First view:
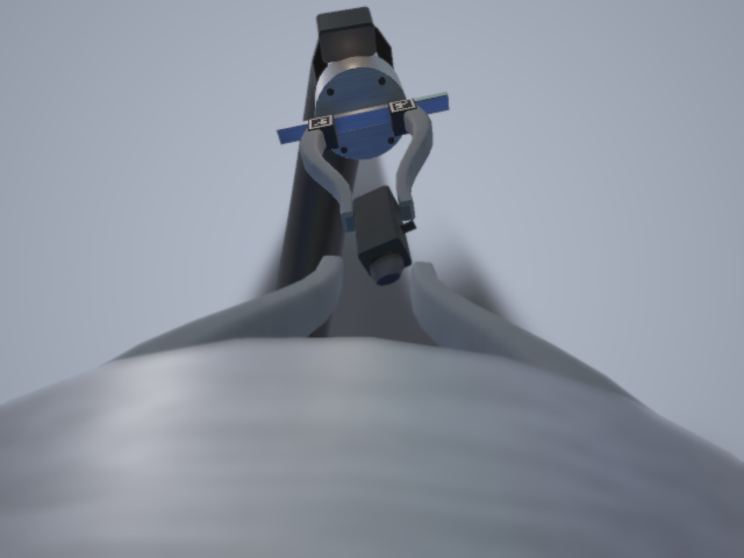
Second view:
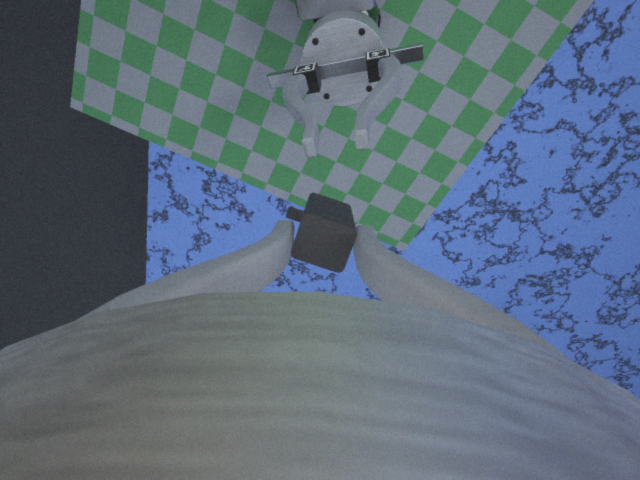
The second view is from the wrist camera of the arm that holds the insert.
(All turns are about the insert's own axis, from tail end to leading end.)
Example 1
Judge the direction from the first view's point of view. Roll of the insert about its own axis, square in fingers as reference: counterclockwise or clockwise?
counterclockwise
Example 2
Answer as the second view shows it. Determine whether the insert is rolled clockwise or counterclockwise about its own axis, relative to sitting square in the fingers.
clockwise
